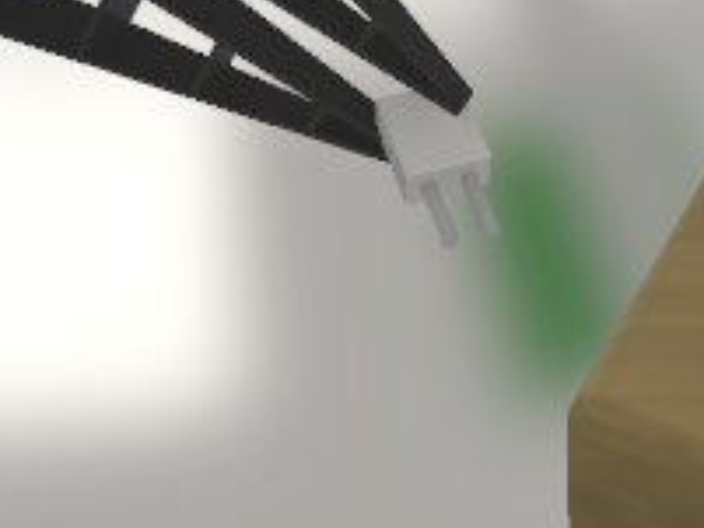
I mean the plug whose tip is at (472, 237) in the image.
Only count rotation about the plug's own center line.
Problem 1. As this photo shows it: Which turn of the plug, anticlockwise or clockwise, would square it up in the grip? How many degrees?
26 degrees clockwise

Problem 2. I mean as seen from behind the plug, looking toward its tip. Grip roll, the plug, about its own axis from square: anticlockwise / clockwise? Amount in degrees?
26 degrees clockwise

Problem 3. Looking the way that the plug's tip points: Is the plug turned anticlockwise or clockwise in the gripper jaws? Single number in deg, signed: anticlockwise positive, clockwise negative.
-26
